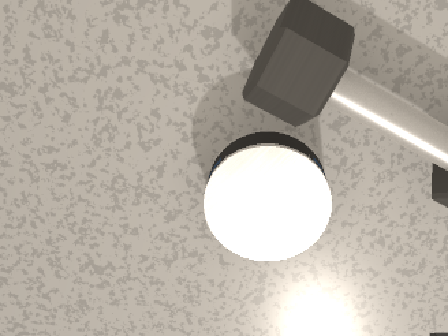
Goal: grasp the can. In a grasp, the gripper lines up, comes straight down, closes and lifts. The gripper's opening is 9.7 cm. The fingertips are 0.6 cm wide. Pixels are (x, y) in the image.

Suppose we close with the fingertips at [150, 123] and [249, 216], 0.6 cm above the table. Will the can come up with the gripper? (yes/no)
no
